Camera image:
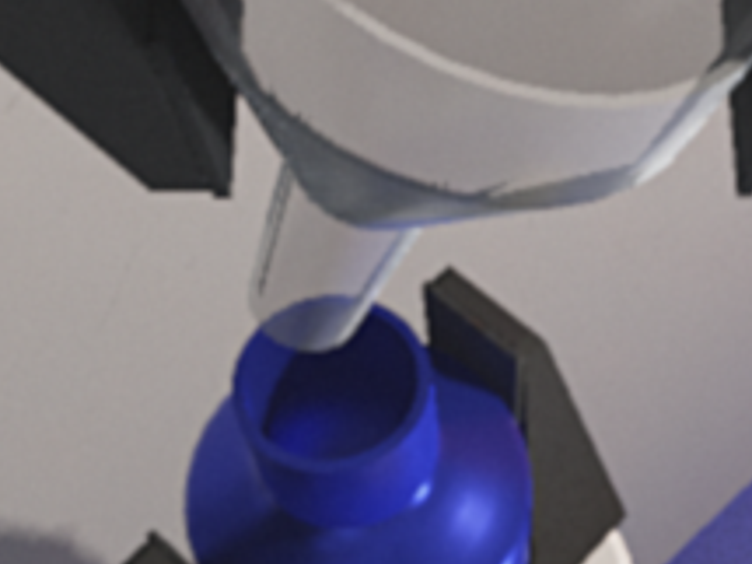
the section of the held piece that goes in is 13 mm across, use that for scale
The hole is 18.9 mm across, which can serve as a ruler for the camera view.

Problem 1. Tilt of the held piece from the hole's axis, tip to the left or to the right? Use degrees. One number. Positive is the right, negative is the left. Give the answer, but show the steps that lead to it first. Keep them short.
Tip at (304, 300)
30 mm back along its center line: (393, 105)
If it were straight, that would be at (248, 89)
The difference has a component of 137.1 px to the right
At about 13.83 px/mm, that's 137.1 / 13.83 = 9.9 mm
Its rear end leans asin(9.9 / 30) = 19° that way, so its tip points to the left
So: -19
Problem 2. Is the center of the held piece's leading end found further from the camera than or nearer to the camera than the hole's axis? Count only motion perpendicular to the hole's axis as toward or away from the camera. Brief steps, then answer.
Tip at (304, 300), hole at (331, 380)
Gap along the axis ≈ 21.4 mm
Pushed straight in, it lands at (330, 401)
Its miss has a component of 20.4 px nearer to the camera
Scale that way ≈ 8.23 px/mm
Offset = 20.4 / 8.23 = 2.5 mm
So: nearer
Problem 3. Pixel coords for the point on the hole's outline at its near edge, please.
(351, 457)
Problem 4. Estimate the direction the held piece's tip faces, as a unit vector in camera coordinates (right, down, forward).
[-0.38, 0.43, 0.82]
